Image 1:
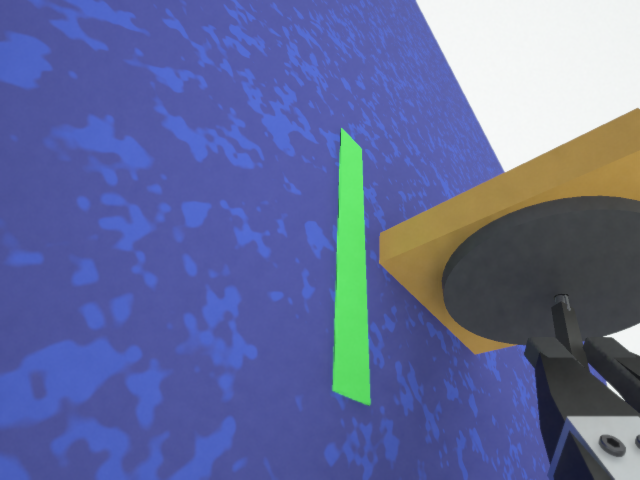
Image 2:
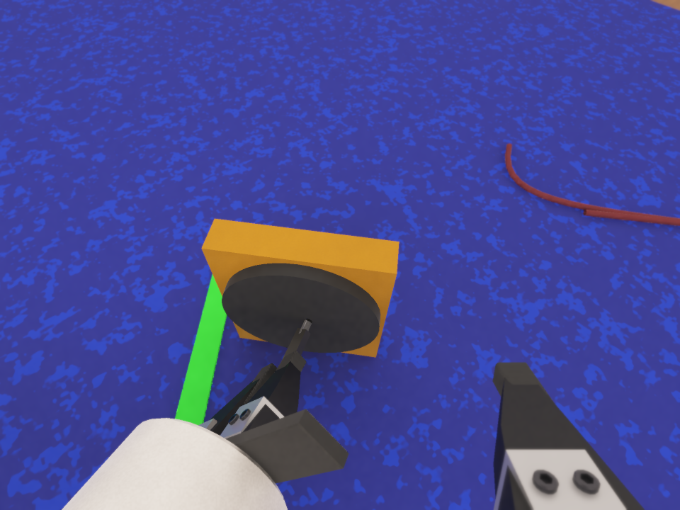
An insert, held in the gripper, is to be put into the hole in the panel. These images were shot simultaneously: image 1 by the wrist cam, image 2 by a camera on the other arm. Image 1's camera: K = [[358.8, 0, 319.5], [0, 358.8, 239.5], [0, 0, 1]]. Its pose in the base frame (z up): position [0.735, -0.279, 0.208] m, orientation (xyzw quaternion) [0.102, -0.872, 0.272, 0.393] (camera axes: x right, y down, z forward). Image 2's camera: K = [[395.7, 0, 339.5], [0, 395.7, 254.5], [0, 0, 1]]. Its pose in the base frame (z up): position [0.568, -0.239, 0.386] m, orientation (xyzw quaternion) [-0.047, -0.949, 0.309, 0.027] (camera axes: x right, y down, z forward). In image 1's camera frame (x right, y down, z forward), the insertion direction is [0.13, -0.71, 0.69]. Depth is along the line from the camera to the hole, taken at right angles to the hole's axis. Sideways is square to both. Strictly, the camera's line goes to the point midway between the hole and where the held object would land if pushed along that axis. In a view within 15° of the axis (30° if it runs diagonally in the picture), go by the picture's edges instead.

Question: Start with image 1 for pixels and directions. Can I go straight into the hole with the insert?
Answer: Not yet. Tilt the insert's tail end 7 deg right and 13 deg away from the camera, pivoting on its tip. Roll it 27 deg clockwise, as seen from its tail end. Then slide it straight in.
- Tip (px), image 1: (560, 298)
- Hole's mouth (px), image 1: (559, 297)
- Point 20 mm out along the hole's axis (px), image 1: (578, 342)
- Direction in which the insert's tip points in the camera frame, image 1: [0.35, -0.59, 0.73]
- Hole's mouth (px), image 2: (308, 321)
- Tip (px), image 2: (308, 322)
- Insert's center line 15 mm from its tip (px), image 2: (296, 347)
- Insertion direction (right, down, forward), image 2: [0.14, -0.80, 0.59]
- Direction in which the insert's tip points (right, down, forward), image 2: [0.37, -0.80, 0.48]
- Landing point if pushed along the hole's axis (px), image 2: (308, 321)
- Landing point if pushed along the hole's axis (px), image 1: (560, 297)
